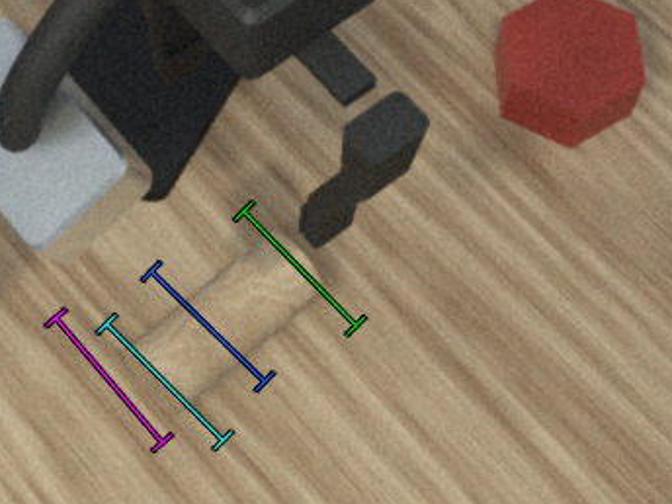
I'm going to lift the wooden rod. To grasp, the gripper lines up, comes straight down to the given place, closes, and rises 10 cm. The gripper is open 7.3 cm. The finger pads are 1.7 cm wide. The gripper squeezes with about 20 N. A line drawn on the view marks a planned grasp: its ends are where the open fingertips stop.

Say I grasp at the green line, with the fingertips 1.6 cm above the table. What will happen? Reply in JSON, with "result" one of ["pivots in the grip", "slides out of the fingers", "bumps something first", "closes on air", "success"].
{"result": "success"}
